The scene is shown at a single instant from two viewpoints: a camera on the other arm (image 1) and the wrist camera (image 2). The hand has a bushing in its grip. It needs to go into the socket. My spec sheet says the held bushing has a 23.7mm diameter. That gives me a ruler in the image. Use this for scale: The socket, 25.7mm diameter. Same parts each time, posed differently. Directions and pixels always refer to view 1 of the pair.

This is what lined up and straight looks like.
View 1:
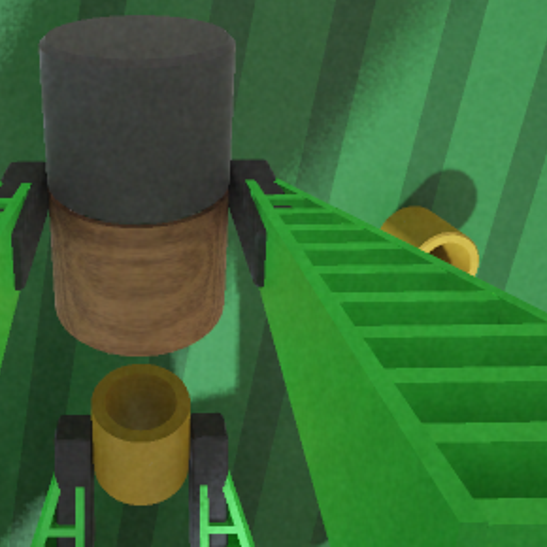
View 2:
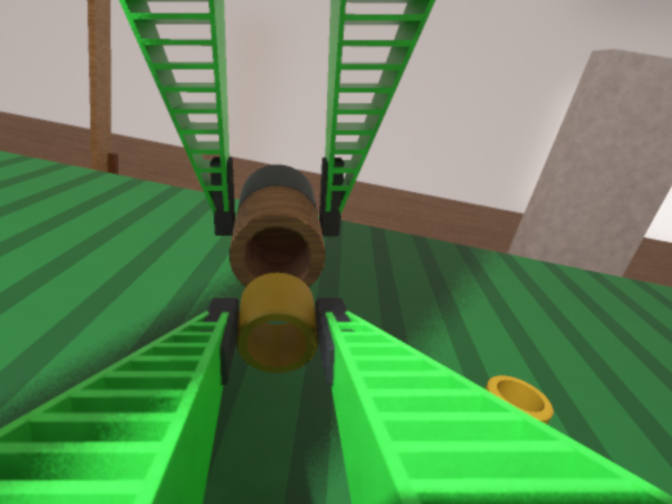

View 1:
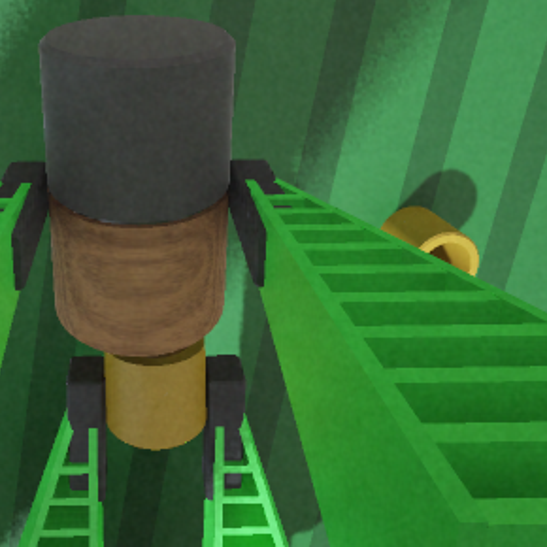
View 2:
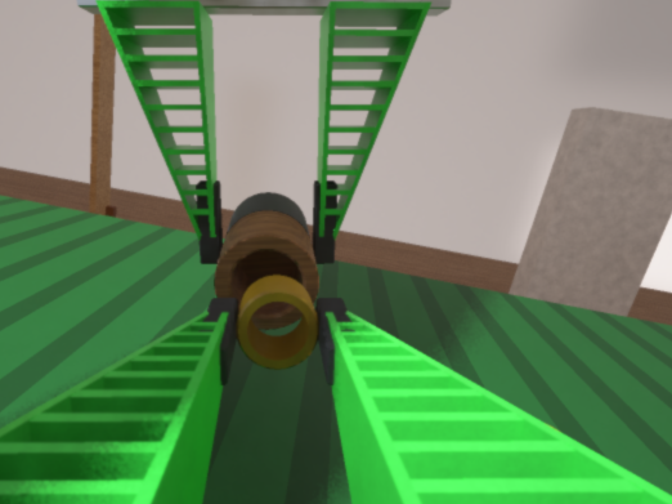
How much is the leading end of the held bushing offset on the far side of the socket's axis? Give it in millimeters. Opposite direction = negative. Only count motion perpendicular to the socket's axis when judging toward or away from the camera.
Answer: 2.6

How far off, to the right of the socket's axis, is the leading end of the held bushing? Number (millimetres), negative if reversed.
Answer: 3.3

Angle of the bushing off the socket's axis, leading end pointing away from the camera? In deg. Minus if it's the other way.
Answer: 13

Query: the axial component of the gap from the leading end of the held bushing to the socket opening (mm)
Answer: 13.7

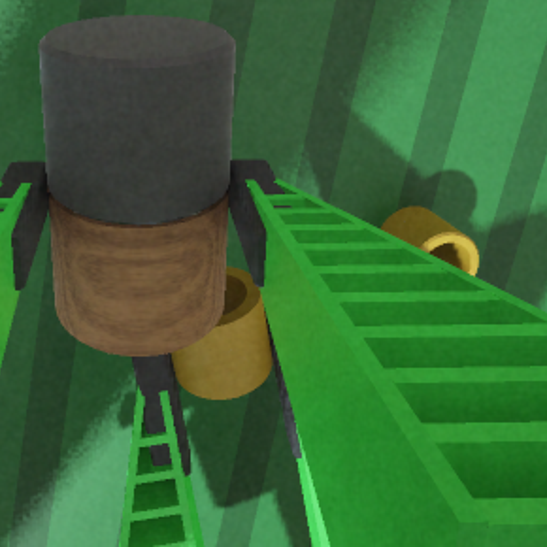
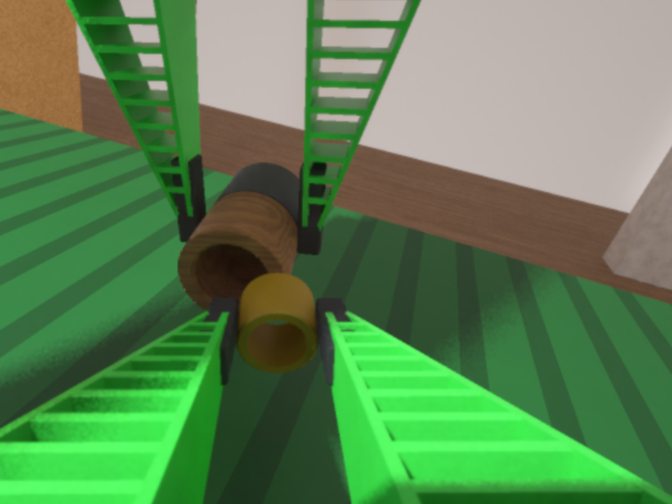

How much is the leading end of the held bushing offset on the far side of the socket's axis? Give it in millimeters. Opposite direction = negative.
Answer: 6.3

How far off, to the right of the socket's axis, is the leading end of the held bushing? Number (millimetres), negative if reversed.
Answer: 16.0

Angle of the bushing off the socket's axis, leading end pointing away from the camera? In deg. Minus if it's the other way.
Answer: 3

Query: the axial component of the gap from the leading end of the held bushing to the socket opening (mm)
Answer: 3.5

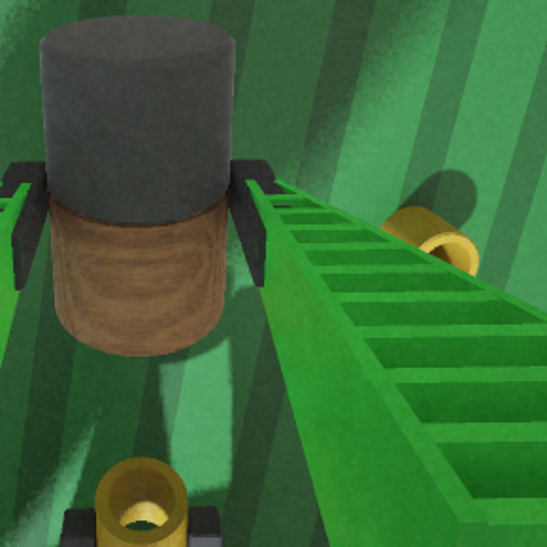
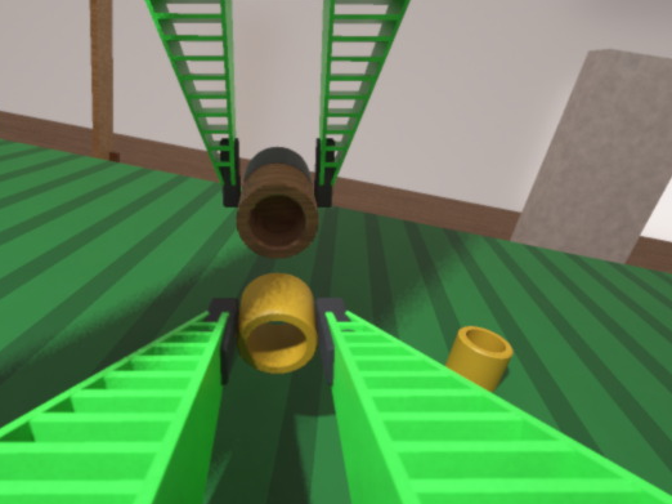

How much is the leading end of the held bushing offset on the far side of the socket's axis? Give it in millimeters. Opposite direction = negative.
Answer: 0.0

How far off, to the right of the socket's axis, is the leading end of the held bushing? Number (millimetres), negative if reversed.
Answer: 0.0

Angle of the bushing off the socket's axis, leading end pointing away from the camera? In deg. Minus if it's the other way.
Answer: 0

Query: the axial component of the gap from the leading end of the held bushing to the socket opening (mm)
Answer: 61.3

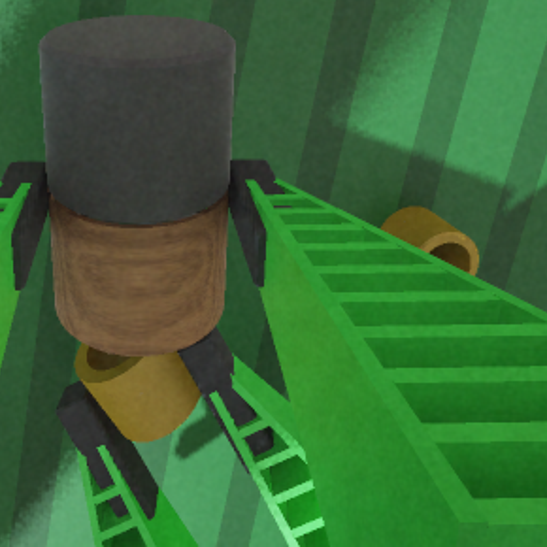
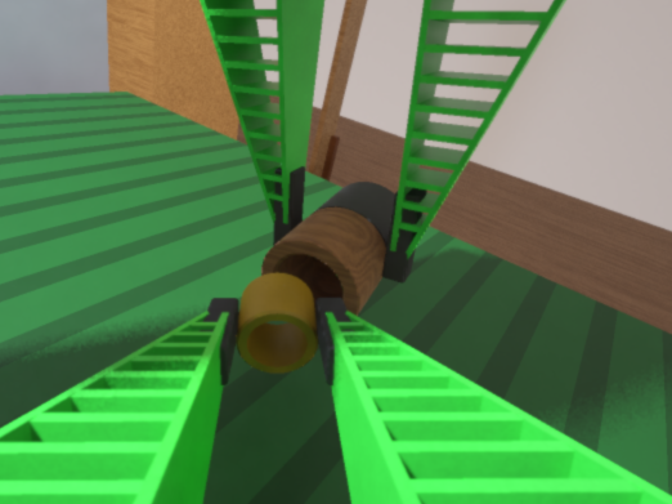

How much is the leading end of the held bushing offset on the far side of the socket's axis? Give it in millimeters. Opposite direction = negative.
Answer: 0.3

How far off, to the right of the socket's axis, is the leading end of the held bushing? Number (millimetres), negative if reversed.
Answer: -5.0

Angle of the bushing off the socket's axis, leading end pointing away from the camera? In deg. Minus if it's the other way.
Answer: 2

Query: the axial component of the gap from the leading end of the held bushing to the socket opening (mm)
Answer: 11.6
